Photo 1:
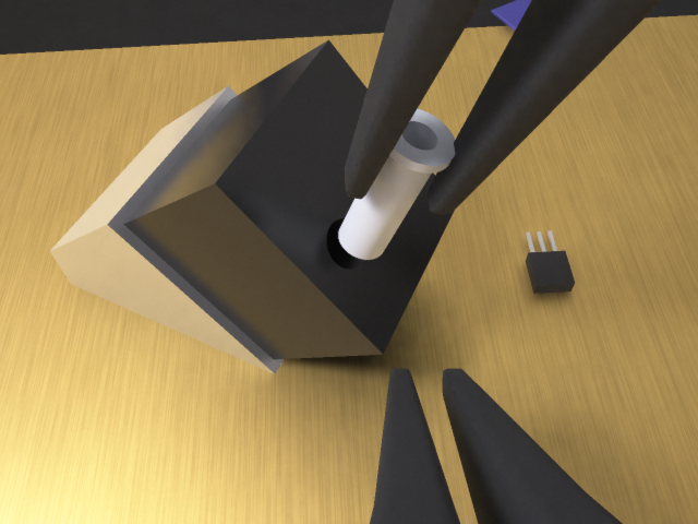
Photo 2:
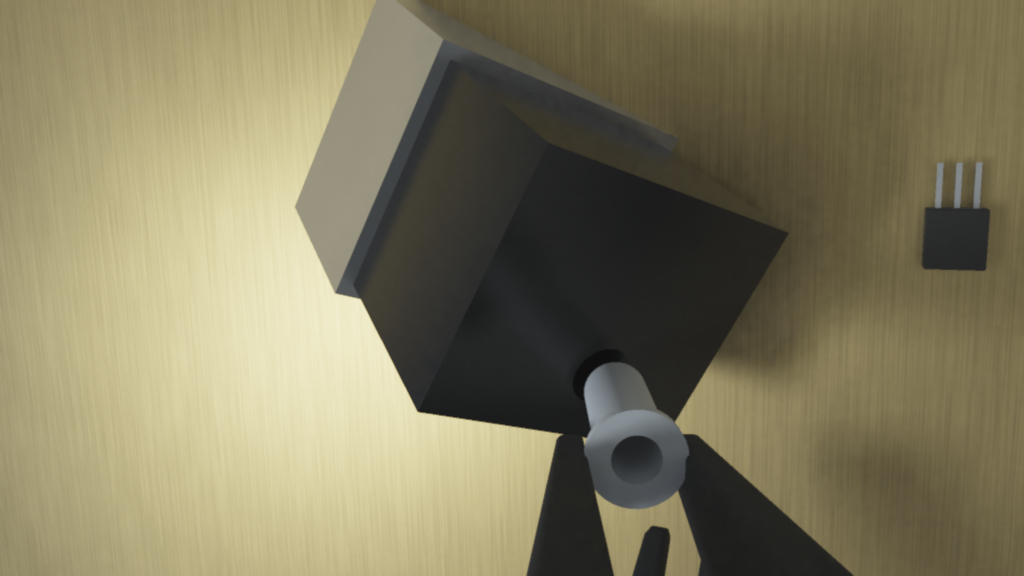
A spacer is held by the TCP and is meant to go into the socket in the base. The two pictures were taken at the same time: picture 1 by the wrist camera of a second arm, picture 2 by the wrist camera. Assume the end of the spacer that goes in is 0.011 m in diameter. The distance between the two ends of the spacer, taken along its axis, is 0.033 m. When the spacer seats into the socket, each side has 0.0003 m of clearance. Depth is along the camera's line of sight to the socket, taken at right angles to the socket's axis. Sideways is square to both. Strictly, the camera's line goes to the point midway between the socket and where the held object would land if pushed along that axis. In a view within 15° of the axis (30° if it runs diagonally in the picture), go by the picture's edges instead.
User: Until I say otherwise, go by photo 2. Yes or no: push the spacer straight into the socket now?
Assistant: No. Tilt the spacer's tail end 7° right and 31° away from the camera, pivoting on its leading end. Then push it straight in.
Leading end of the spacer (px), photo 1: [361, 239]
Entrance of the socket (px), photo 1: [346, 243]
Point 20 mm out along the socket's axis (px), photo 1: [409, 228]
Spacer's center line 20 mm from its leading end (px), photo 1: [394, 180]
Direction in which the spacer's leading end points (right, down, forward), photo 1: [-0.31, 0.57, 0.76]
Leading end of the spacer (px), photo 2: [615, 392]
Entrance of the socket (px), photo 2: [601, 375]
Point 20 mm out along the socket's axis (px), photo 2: [657, 444]
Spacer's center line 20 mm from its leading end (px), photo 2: [627, 430]
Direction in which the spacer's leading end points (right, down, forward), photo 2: [0.02, -0.18, 0.98]
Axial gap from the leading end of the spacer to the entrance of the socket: 5.3 mm
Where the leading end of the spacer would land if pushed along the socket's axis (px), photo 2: [601, 375]
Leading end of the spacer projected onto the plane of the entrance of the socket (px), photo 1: [346, 243]
